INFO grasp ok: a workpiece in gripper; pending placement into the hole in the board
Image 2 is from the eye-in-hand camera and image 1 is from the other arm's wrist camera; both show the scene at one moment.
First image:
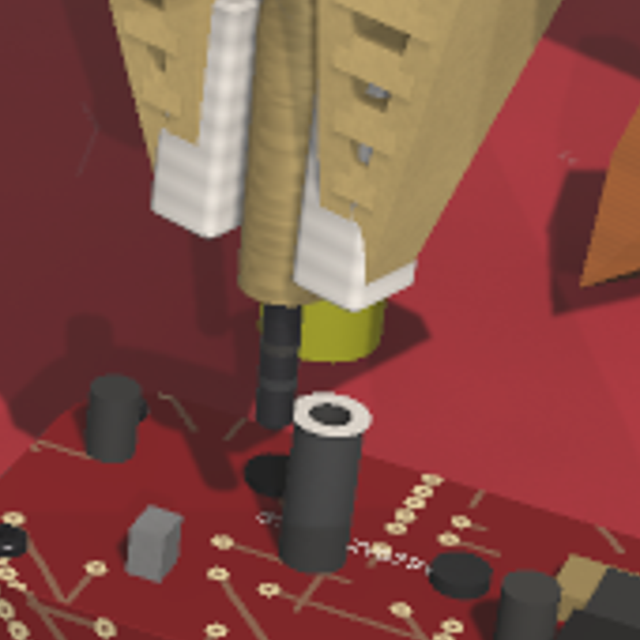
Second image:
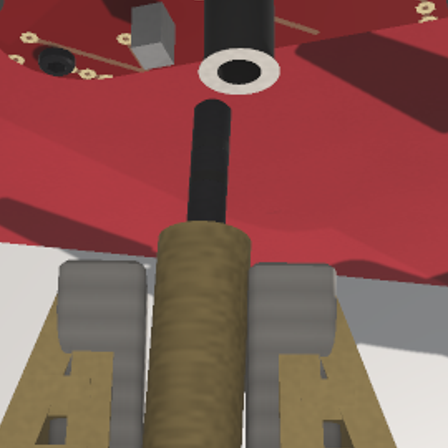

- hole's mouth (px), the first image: (330, 415)
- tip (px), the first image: (273, 423)
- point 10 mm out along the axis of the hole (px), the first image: (343, 318)
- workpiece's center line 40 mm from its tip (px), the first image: (307, 9)
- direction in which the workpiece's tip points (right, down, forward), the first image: [-0.07, 0.91, 0.40]
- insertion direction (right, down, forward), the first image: [-0.10, 0.90, 0.43]
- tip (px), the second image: (213, 105)
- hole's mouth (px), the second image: (239, 71)
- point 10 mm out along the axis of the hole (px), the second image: (239, 171)
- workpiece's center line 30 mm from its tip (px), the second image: (194, 412)
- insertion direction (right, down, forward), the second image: [0.02, -0.94, 0.34]
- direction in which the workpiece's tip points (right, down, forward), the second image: [0.06, -0.94, 0.34]
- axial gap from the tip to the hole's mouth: 0 mm
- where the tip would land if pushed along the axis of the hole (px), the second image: (213, 103)
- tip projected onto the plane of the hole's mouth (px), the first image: (273, 425)
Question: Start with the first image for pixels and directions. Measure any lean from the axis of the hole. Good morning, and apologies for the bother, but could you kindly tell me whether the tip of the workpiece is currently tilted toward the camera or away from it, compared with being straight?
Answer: Toward
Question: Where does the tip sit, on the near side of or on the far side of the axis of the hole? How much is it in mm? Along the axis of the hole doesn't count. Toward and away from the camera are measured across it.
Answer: near side, 3 mm
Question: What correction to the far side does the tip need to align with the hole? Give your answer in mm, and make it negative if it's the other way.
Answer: 3
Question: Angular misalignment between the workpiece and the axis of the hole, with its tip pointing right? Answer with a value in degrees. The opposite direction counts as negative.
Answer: 2
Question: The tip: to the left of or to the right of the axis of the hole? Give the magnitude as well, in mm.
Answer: left, 5 mm
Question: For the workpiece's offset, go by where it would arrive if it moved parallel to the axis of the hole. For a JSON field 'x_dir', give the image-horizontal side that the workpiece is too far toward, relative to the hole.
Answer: left
